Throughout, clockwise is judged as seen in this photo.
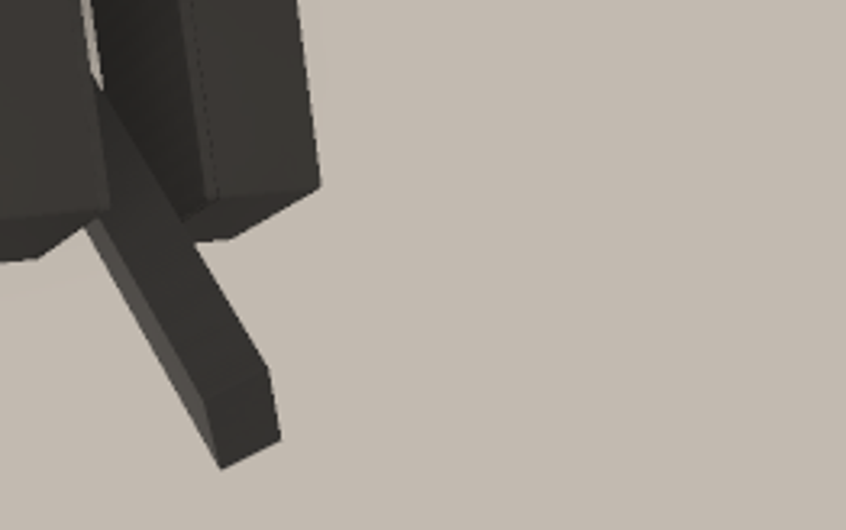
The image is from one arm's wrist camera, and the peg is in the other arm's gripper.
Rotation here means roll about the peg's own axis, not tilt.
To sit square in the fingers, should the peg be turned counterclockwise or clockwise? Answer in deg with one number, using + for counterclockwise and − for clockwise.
-29
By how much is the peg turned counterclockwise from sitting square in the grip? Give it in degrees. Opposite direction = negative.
29
